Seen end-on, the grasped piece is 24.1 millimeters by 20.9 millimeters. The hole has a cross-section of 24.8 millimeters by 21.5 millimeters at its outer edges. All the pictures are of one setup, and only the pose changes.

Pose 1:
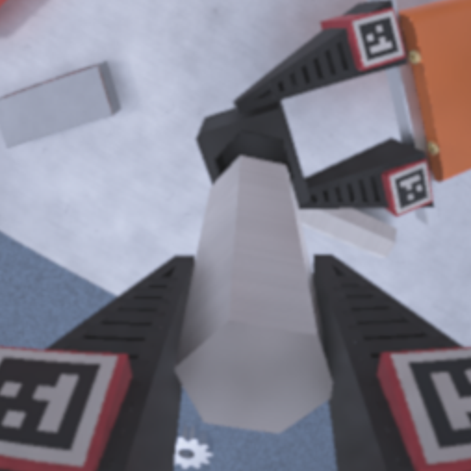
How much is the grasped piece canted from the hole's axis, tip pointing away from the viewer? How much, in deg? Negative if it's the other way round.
0

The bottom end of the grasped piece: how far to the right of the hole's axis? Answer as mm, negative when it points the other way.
0.1
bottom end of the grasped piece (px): (254, 196)

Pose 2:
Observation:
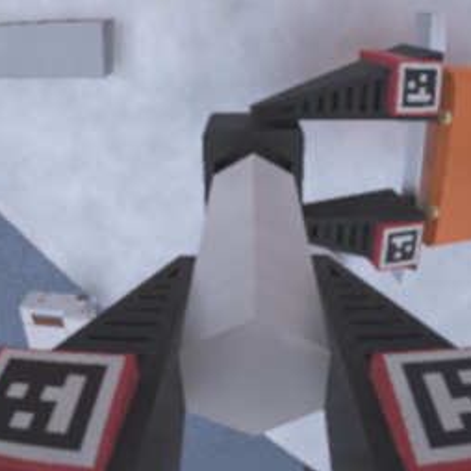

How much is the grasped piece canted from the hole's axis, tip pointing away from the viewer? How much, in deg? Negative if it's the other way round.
0

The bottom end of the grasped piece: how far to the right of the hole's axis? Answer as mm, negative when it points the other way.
0.0
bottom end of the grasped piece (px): (253, 196)

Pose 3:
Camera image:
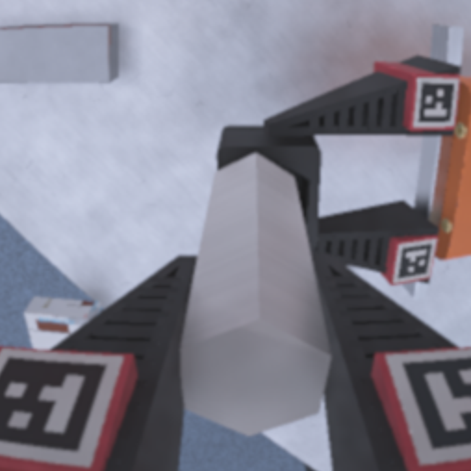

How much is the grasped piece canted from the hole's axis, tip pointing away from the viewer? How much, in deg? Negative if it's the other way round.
0

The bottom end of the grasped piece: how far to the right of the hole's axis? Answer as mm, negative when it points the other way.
-4.3
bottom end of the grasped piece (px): (253, 195)

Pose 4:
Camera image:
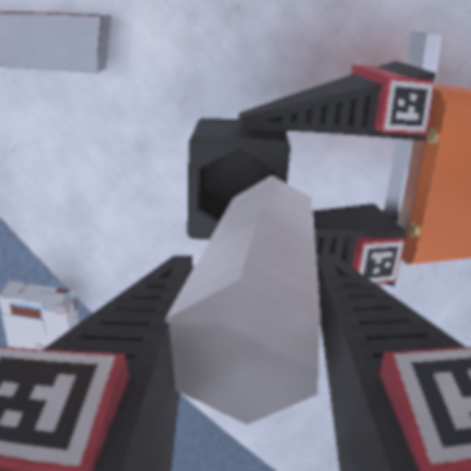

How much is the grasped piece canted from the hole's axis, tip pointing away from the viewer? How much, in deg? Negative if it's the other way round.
9

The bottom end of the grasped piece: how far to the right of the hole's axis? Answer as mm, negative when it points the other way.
10.0
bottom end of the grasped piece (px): (272, 219)

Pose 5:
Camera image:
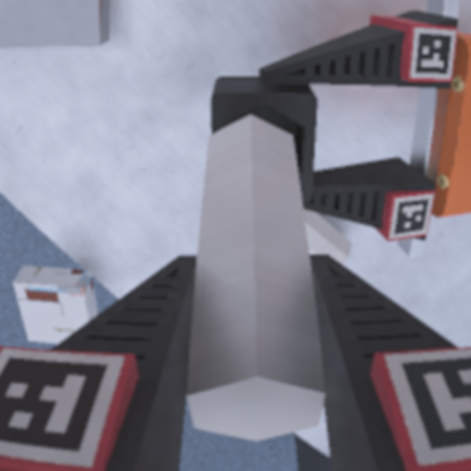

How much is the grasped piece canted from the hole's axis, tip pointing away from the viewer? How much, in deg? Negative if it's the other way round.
-14

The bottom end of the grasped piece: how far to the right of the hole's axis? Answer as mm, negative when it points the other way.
-3.5
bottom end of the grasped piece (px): (250, 155)

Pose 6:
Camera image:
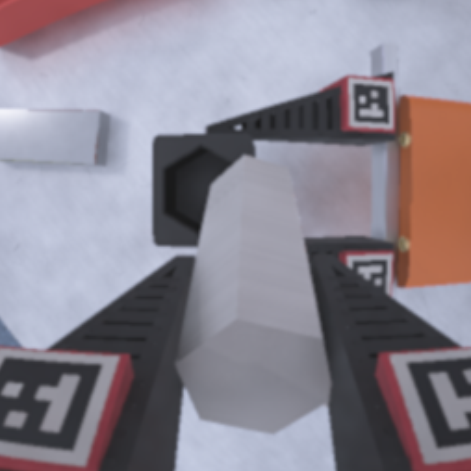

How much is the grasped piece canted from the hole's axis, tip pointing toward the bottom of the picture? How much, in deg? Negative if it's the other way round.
-21

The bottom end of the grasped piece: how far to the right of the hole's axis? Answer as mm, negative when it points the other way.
15.2
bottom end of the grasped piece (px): (254, 196)

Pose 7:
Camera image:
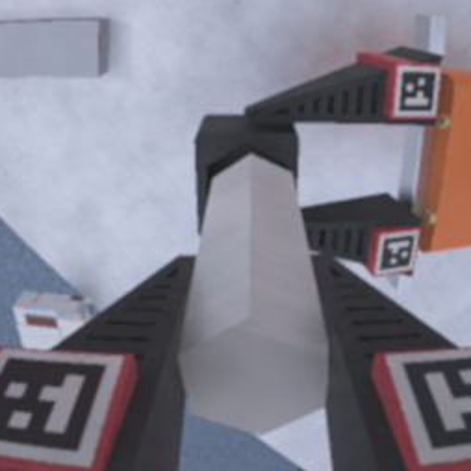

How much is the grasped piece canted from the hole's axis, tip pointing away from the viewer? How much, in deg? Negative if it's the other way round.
0

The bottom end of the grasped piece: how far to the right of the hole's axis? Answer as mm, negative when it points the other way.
2.1
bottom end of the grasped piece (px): (254, 196)

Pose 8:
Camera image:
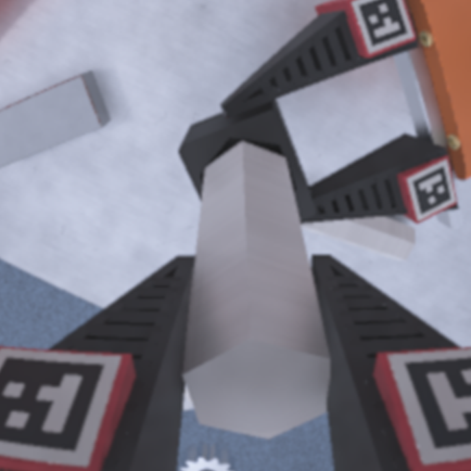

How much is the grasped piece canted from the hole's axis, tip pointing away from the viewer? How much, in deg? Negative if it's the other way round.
-5

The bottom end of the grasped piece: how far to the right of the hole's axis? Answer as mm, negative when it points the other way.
0.0
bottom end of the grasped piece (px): (248, 183)
